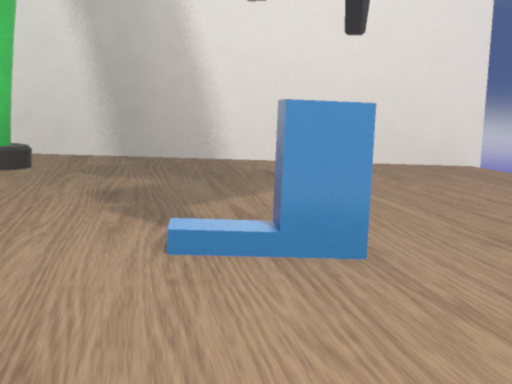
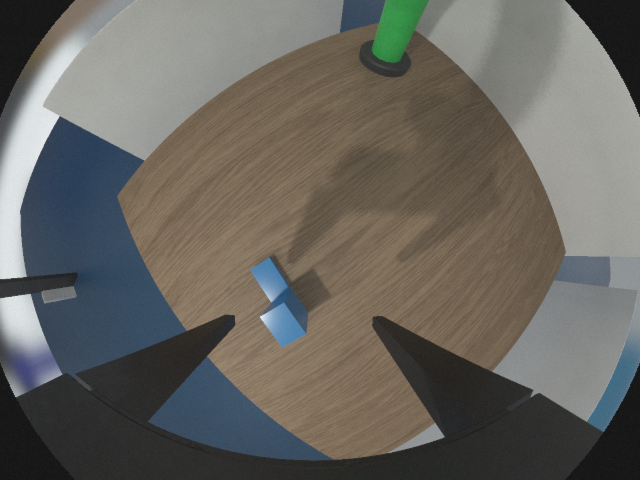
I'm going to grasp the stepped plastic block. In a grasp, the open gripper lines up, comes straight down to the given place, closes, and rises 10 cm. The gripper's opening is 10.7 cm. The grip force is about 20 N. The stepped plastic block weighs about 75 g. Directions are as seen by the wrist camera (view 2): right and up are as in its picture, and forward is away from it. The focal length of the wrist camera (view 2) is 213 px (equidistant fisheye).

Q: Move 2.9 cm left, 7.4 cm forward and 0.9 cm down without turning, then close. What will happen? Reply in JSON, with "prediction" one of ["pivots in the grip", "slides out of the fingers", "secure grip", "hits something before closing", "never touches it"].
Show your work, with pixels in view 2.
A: Open fingertips: (236, 302) and (330, 305)
Their height above the table: 2.8 cm
Way in: clear.
The fingers overlap it by 3.7 cm from their tips.
Width at the pads: 3.4 cm
Once gripped, the pads press on it about 15° from head-on.
Weight: about 75 g
Center of mass: (284, 308), 0.5 cm horizontally from the middle of where it's gripped
The pads can hold that.
Answer: {"prediction": "secure grip"}

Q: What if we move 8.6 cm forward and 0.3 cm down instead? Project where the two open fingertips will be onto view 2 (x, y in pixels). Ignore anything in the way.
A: (262, 296) and (354, 296)

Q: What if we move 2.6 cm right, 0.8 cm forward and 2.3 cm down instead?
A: (270, 343) and (397, 339)

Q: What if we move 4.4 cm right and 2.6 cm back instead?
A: (284, 338) and (438, 327)
